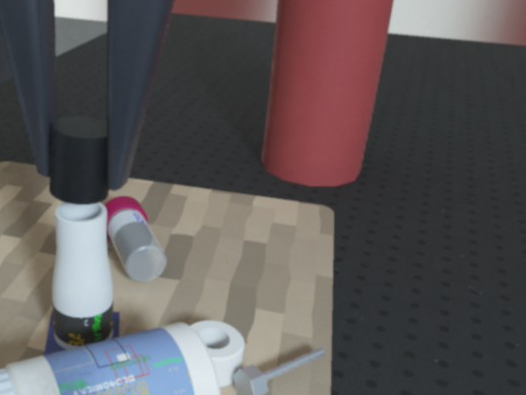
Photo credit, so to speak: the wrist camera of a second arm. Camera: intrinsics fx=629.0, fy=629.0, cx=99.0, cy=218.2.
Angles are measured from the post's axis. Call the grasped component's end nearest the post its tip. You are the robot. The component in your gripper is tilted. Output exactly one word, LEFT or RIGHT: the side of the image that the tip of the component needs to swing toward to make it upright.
RIGHT
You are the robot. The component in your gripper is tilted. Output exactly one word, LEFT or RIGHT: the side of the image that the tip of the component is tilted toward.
LEFT
